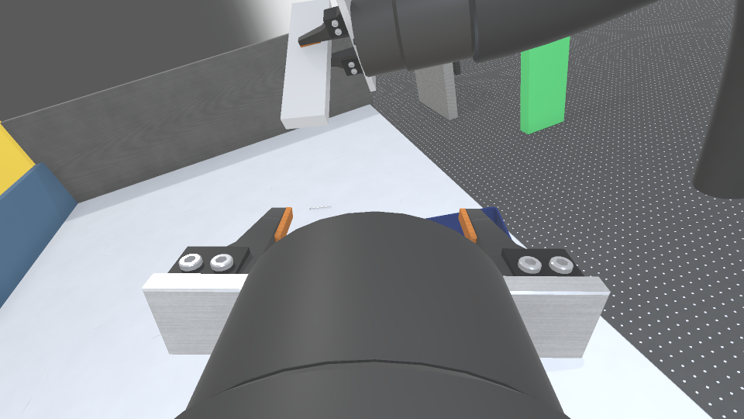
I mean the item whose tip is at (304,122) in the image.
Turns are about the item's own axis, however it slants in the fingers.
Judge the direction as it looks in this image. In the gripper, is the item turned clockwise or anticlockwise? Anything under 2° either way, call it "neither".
Clockwise
